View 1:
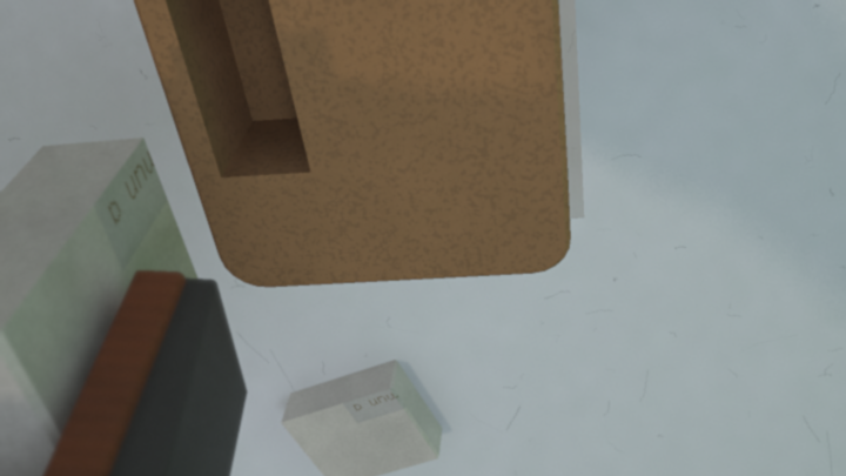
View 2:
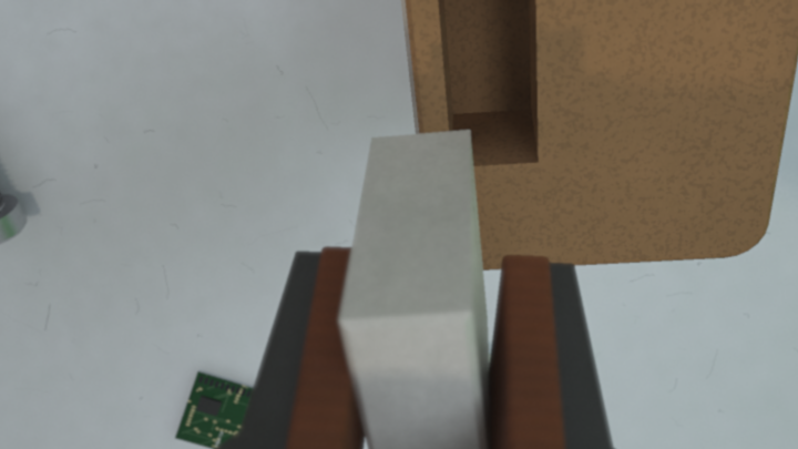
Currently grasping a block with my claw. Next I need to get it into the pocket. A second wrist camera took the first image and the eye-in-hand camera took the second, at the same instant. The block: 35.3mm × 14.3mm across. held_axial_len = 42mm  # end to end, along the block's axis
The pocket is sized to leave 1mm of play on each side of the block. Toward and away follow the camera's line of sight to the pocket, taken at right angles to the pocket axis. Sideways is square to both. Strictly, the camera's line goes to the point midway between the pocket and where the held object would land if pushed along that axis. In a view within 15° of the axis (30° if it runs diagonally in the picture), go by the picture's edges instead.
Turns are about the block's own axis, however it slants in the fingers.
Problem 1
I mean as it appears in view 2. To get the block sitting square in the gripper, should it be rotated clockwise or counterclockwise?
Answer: clockwise
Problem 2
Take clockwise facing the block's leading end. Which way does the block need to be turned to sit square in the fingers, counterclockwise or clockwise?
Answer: counterclockwise
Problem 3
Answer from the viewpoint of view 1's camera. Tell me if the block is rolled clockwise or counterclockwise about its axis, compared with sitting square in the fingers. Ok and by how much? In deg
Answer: 8.3° counterclockwise
